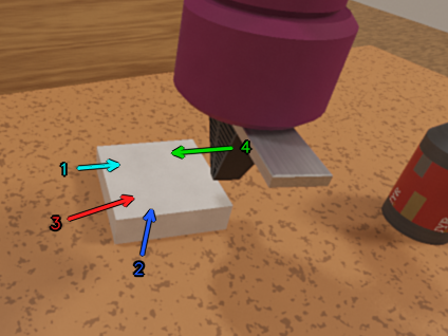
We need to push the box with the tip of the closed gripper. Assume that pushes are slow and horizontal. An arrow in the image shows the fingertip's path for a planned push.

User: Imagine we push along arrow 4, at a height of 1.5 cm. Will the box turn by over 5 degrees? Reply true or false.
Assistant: true
